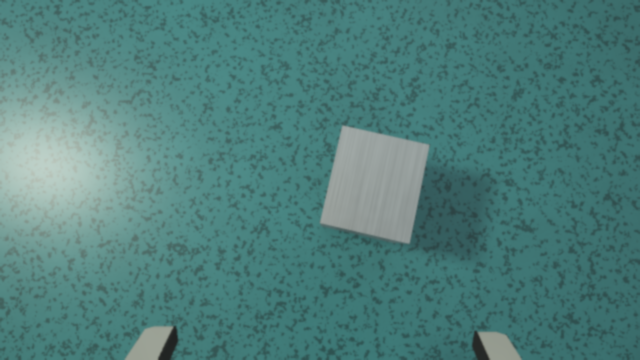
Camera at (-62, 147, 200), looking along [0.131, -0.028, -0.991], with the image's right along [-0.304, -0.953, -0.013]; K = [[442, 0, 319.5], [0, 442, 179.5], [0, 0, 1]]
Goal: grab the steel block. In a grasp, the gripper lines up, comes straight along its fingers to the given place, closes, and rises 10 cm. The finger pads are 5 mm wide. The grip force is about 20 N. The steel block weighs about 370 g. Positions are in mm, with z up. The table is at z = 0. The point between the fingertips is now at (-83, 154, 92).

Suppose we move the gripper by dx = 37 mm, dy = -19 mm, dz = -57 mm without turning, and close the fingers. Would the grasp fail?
No.

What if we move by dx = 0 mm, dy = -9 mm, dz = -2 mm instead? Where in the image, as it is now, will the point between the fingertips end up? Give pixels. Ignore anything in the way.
(359, 322)

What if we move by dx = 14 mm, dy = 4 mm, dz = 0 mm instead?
(291, 282)

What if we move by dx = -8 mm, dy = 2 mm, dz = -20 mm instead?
(326, 349)

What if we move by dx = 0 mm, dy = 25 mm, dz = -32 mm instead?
(247, 338)
